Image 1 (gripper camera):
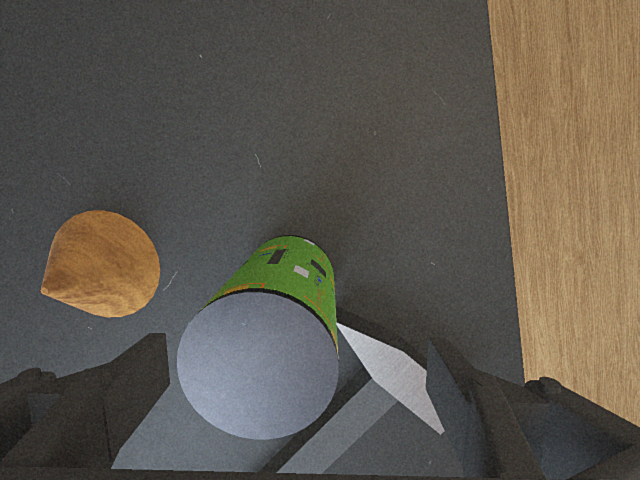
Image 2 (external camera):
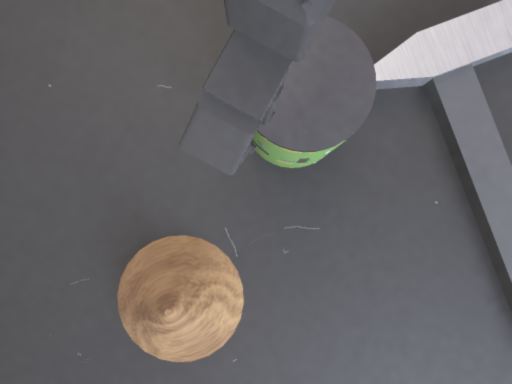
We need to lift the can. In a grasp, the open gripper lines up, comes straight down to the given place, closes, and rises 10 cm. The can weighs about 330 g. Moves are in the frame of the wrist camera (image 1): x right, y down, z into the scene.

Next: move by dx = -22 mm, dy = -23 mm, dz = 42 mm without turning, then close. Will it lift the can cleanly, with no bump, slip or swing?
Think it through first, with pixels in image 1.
Open fingertips: (160, 276) and (348, 278)
Their height above the table: 99 mm
Way in: clear.
The fingers overlap it by 23 mm from their tips.
They meet a corner or a slope.
That's too steep for friction to hold.
Answer: No
